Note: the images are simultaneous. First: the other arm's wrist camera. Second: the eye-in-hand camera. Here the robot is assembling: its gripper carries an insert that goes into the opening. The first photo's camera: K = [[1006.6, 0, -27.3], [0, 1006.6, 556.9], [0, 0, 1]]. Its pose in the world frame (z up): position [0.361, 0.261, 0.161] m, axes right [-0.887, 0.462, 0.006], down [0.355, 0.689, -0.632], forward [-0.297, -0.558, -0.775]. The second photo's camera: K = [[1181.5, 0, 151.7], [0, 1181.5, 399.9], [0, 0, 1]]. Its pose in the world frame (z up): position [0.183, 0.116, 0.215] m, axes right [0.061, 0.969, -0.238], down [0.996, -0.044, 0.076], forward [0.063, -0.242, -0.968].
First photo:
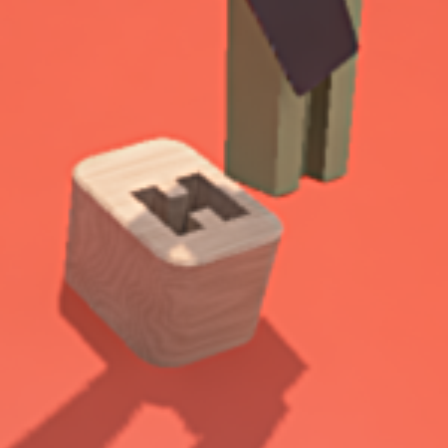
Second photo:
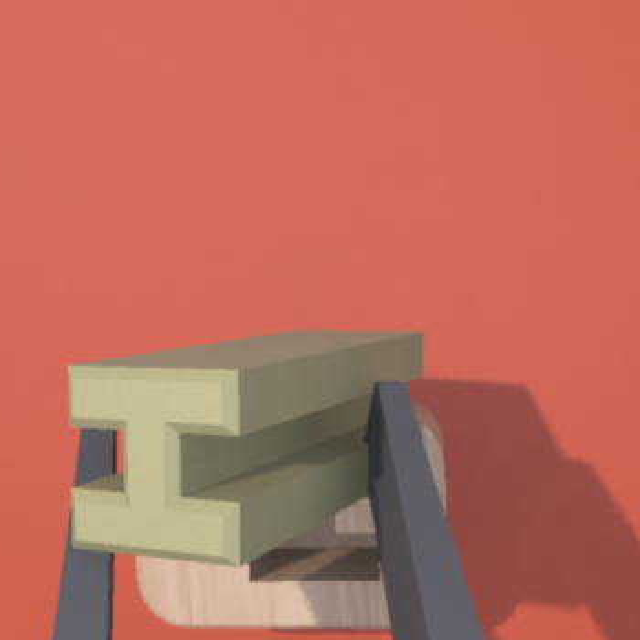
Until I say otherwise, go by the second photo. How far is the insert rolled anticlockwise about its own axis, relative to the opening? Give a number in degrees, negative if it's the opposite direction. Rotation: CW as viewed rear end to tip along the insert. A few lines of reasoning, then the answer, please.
Across its tip, its midline runs from (361, 451) to (361, 338)
Matched to the opening, that would run from (364, 452) to (358, 338)
So it's rolled about 3° clockwise
Answer: -3

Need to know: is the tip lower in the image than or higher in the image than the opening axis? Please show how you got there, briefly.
Tip at (361, 395), opening at (310, 516)
Gap along the axis ≈ 5.6 mm
Pushed straight in, it lands at (363, 392)
Its miss has a component of 125.5 px toward the top of the picture
Scale that way ≈ 6.37 px/mm
Offset = 125.5 / 6.37 = 19.7 mm
Answer: Higher

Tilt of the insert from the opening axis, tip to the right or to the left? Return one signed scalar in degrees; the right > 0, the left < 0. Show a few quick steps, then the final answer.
Tip at (361, 395)
50 mm back along its center line: (217, 442)
If it were straight, that would be at (330, 428)
The difference has a component of 115.5 px to the left
At about 8.97 px/mm, that's 115.5 / 8.97 = 12.9 mm
Its rear end leans asin(12.9 / 50) = 15° that way, so its tip points to the right
Answer: 15

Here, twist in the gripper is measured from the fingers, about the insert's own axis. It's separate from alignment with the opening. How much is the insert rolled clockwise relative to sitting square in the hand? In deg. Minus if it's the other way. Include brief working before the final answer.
Across its tip, its midline runs from (361, 451) to (361, 338)
Square in the fingers, that would run from (360, 451) to (362, 338)
So it's rolled about 1° anticlockwise
Answer: -1

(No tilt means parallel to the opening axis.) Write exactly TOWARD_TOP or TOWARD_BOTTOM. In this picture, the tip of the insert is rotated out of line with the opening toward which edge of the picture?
TOWARD_TOP

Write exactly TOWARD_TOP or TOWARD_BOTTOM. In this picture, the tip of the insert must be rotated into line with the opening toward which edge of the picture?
TOWARD_BOTTOM
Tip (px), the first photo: (284, 180)
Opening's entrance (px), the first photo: (189, 202)
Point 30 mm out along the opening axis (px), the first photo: (213, 75)
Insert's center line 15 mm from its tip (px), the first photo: (287, 112)
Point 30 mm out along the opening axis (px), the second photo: (286, 555)
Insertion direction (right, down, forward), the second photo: [0.24, -0.08, 0.97]
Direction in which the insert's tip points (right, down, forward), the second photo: [0.48, -0.11, 0.87]
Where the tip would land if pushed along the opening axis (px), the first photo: (278, 201)
